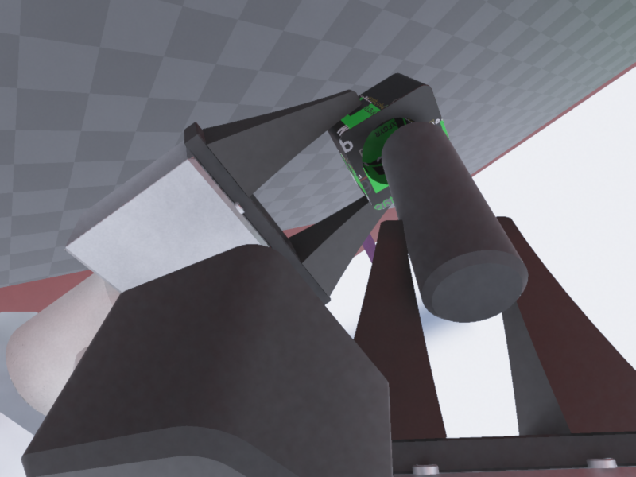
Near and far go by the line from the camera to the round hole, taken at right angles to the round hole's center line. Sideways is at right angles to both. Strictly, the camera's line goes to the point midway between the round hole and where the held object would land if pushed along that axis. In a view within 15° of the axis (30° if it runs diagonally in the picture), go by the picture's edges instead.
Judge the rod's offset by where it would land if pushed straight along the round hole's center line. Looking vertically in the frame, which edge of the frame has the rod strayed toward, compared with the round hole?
The top edge
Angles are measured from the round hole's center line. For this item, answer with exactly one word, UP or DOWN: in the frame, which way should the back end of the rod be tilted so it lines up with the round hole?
UP
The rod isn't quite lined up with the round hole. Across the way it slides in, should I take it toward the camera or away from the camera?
toward
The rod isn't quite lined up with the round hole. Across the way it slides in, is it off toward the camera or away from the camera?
away
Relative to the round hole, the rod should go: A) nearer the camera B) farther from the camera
A
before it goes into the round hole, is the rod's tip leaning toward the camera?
no
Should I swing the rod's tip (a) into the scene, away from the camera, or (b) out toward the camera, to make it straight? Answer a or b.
b
